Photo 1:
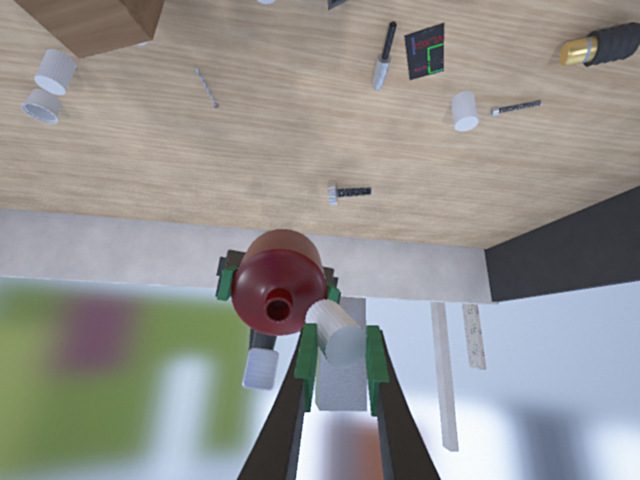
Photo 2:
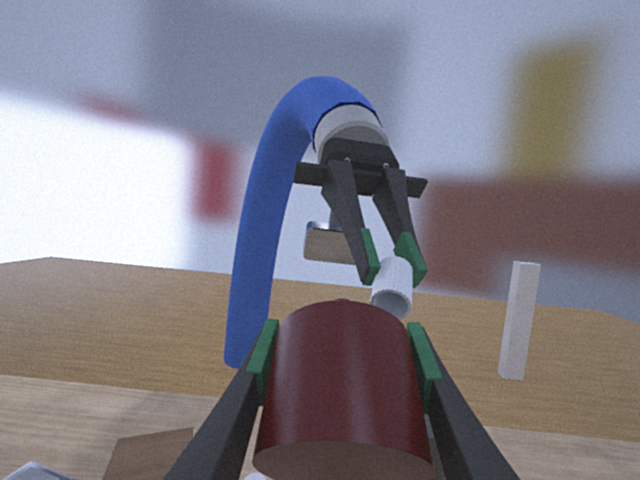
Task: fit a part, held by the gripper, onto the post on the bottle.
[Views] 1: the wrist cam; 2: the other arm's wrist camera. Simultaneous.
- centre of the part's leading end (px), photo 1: (324, 317)
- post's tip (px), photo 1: (278, 310)
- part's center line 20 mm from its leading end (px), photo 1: (337, 334)
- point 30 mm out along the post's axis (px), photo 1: (274, 343)
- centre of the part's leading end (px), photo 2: (390, 305)
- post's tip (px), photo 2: (341, 308)
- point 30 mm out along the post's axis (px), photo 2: (342, 267)
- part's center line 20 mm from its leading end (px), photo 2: (393, 282)
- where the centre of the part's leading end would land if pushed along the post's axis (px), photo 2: (391, 312)
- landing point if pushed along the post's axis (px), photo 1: (323, 313)
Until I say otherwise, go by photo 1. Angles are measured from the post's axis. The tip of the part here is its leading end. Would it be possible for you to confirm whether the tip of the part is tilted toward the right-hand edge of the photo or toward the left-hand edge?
It is tilted toward the left-hand edge.
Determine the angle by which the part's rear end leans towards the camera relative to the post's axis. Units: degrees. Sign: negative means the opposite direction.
+6
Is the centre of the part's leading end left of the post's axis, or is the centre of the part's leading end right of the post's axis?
right
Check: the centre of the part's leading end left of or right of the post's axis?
right
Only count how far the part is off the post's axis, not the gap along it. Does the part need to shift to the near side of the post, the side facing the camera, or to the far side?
near
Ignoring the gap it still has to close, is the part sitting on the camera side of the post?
No
